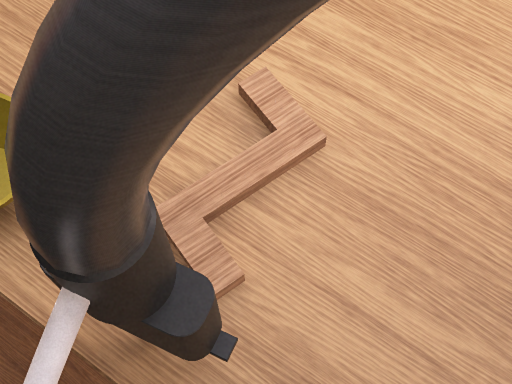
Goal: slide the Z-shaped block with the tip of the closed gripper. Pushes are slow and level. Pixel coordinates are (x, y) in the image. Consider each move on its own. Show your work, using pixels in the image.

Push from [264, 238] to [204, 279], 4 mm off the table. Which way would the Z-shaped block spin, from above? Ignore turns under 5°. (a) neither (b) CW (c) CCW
Center of mass: [241, 176]
Looking along the push, its line passes 49 mm left of the center of mass.
Pushing on the left turns it clockwise.
Answer: b

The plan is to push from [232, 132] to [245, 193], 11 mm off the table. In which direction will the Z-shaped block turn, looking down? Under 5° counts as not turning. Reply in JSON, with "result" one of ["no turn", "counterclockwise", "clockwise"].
Center of mass: [241, 176]
The line of the push goes through the center of mass.
That leaves almost no lever to turn it.
Answer: {"result": "no turn"}

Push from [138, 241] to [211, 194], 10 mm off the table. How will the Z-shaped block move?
Center of mass: [241, 176]
Looking along the push, its line passes 1 mm left of the center of mass.
That leaves almost no lever to turn it.
Answer: It slides along with almost no turn.
